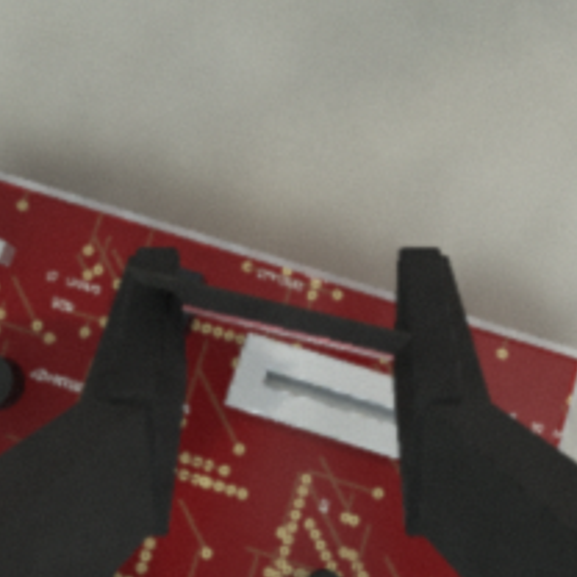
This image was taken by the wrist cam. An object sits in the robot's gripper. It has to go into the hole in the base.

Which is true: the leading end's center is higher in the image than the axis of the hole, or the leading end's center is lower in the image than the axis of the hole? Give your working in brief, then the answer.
Leading end at (280, 331), hole at (370, 409)
Gap along the axis ≈ 13.3 mm
Pushed straight in, it lands at (281, 339)
Its miss has a component of 70.3 px up in the image
Scale that way ≈ 7.1 px/mm
Offset = 70.3 / 7.1 = 9.9 mm
Answer: higher

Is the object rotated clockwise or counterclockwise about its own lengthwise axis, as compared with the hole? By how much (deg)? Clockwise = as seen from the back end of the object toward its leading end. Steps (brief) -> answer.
Across its leading end, its midline runs from (174, 305) to (386, 356)
Matched to the hole, that would run from (176, 298) to (384, 363)
So it's rolled about 4° counterclockwise
Answer: counterclockwise, 4°

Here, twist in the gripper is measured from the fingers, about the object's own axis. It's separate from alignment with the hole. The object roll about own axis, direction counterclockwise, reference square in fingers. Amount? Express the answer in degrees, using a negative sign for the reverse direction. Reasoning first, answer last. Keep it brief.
Across its leading end, its midline runs from (174, 305) to (386, 356)
Square in the fingers, that would run from (171, 331) to (389, 331)
So it's rolled about 13° clockwise
Answer: -13

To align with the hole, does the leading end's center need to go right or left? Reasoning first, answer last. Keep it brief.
Leading end at (280, 331), hole at (370, 409)
Gap along the axis ≈ 13.3 mm
Pushed straight in, it lands at (281, 339)
Its miss has a component of 88.4 px left
Scale that way ≈ 7.04 px/mm
Offset = 88.4 / 7.04 = 12.6 mm
Answer: right

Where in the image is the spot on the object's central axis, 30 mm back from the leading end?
(272, 310)

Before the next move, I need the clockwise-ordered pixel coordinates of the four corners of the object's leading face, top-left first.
(175, 302), (387, 353), (386, 359), (174, 308)

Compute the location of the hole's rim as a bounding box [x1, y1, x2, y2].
[262, 369, 478, 450]

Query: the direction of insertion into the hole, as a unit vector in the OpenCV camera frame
[-0.01, 0.19, 0.98]

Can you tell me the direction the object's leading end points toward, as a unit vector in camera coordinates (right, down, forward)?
[0.01, 0.18, 0.98]

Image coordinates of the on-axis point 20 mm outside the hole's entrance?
(379, 405)
